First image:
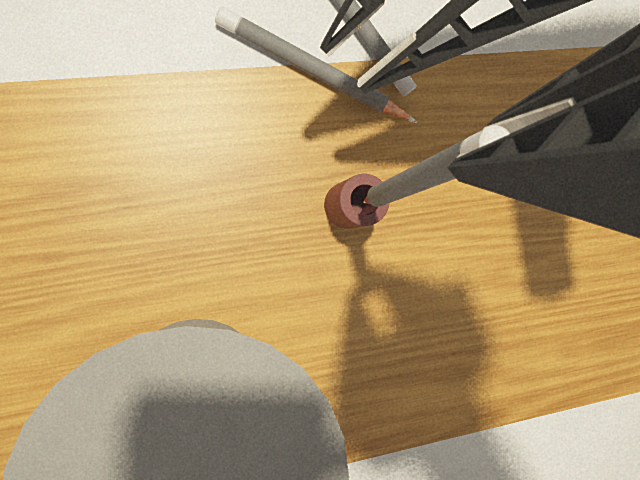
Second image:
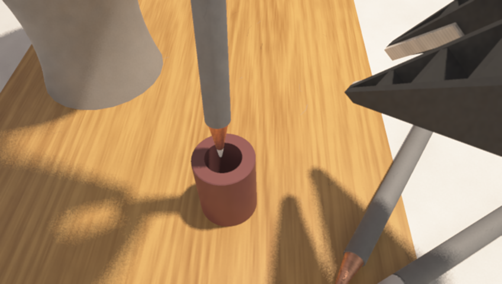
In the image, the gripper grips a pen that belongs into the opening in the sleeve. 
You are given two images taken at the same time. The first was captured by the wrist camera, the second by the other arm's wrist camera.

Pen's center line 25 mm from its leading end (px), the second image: (217, 116)
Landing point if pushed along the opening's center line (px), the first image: (364, 202)
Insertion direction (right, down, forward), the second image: [0.03, 0.63, 0.77]
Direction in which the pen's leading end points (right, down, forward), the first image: [-0.19, 0.05, 0.98]
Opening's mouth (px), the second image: (223, 157)
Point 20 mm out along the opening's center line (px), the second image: (219, 127)
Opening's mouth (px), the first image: (365, 199)
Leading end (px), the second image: (220, 156)
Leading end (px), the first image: (364, 202)
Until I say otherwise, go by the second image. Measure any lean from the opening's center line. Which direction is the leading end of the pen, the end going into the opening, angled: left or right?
left
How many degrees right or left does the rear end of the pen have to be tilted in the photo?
2.3° left.
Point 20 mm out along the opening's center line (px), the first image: (377, 196)
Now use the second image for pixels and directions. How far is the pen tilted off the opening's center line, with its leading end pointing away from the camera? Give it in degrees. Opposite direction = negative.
-1.0
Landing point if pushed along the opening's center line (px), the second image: (220, 156)
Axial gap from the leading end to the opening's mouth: 0.0 cm
